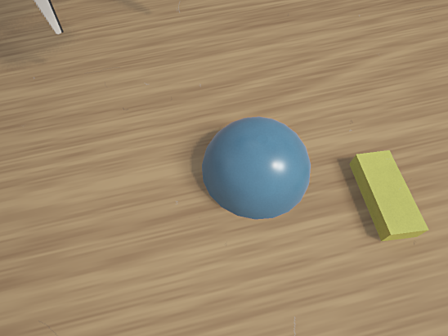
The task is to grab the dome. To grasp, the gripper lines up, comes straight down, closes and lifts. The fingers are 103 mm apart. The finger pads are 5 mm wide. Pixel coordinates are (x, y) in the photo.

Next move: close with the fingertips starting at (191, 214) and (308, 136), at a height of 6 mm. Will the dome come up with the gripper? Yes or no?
Yes
